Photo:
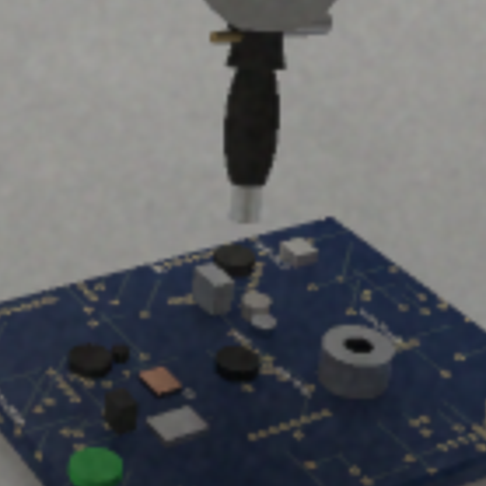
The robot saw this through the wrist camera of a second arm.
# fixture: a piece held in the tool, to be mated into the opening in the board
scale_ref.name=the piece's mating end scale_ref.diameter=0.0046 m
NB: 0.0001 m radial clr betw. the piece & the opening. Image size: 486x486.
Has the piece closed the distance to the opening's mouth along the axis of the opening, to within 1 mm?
No
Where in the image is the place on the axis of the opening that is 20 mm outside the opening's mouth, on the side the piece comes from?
[377, 239]
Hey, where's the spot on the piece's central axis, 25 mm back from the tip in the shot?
[256, 50]
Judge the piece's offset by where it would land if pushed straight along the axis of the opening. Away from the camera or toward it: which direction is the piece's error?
Toward the camera.
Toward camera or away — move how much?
13.9 mm away from the camera.
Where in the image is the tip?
[244, 219]
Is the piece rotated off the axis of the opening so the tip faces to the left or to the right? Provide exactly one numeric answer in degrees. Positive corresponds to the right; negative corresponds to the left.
4
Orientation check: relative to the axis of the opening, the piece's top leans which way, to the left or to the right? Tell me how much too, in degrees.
Left, 4 degrees
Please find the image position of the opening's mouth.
[358, 345]
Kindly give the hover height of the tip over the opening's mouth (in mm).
27.8 mm
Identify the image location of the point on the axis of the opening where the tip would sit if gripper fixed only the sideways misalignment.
[385, 194]
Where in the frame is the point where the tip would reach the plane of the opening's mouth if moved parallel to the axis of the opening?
[225, 373]
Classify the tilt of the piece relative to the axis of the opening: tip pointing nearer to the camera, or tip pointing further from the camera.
Nearer
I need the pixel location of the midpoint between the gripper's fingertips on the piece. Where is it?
[260, 24]
